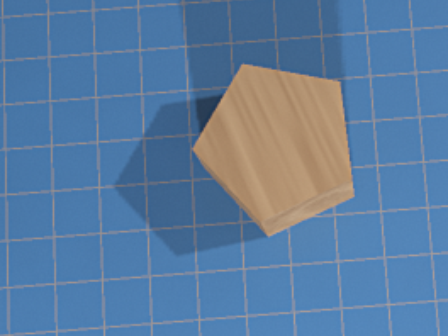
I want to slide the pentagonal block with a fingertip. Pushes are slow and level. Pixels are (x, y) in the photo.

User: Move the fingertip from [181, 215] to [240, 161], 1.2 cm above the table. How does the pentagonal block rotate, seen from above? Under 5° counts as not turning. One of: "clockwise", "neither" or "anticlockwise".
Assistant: clockwise
